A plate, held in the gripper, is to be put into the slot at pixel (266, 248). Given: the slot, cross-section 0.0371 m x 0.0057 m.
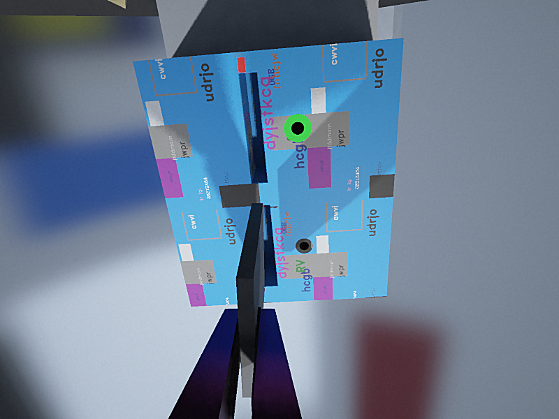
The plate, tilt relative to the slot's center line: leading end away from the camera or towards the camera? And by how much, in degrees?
3° away
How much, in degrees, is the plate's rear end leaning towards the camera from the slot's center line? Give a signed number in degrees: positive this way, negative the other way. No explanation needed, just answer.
3
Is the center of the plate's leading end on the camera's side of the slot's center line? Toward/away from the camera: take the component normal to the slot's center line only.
yes
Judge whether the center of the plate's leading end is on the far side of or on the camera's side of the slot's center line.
camera's side
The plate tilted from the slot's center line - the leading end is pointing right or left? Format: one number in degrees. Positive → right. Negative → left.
-1
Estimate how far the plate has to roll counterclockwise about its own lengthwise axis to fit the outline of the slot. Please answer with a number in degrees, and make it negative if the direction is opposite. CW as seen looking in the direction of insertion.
4
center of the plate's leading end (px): (258, 248)
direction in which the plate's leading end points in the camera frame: [0.00, -0.37, 0.93]
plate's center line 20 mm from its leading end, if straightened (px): (253, 283)
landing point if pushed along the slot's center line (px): (260, 233)
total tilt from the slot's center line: 4°
